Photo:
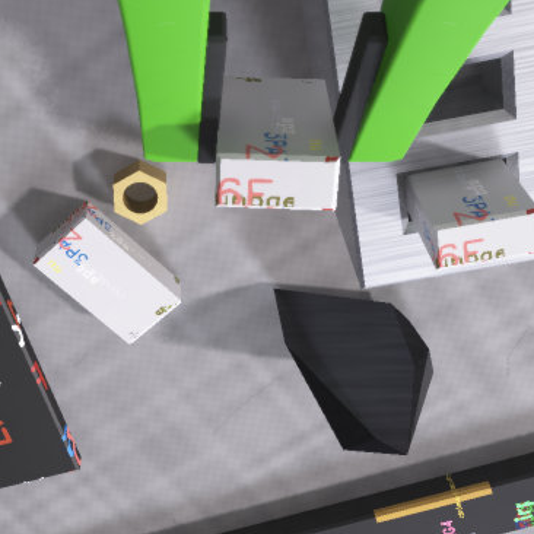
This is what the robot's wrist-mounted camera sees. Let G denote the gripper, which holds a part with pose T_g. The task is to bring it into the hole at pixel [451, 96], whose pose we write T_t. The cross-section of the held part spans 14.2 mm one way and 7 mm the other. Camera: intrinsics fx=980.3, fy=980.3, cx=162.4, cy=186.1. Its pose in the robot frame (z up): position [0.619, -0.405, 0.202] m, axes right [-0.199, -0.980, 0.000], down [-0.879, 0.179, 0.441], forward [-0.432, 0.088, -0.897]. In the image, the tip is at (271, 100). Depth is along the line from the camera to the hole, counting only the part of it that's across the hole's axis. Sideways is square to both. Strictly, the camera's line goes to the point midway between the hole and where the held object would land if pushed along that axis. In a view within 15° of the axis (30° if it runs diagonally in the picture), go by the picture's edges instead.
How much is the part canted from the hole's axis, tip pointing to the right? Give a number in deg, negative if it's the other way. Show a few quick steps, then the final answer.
Tip at (271, 100)
20 mm back along its center line: (275, 161)
If it were straight, that would be at (287, 159)
The difference has a component of 11.9 px to the left
At about 8.26 px/mm, that's 11.9 / 8.26 = 1.4 mm
Its back end leans asin(1.4 / 20) = 4° that way, so its tip points to the right
Answer: +4

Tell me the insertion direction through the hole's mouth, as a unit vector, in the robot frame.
[0.00, 0.00, -1.00]

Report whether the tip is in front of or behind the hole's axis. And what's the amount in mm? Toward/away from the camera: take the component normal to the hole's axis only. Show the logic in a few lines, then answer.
Tip at (271, 100), hole at (451, 96)
Gap along the axis ≈ 2.2 mm
Pushed straight in, it lands at (269, 94)
Its miss has a component of 84.0 px toward the viewer
Scale that way ≈ 6.47 px/mm
Offset = 84.0 / 6.47 = 13.0 mm
Answer: in front, 13.0 mm

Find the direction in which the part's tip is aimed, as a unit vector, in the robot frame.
[0.00, -0.08, -1.00]

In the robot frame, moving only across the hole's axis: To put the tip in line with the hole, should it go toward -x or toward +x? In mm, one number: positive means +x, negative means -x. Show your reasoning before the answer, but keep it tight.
Move to the right ≈ 22.3 mm, along [0.31, -0.95, 0.00]
Move away from the viewer ≈ 13.0 mm, along [-0.95, -0.31, 0.00]
x: 22.3 × 0.31 + 13.0 × -0.95 = -5.4 mm
Answer: -5.4

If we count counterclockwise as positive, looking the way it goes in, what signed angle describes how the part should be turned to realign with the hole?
11°
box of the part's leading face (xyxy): [223, 78, 320, 121]
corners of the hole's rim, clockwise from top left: (395, 81), (504, 60), (506, 112), (401, 131)
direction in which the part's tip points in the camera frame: [0.07, -0.45, 0.89]
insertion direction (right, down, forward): [0.00, -0.44, 0.90]
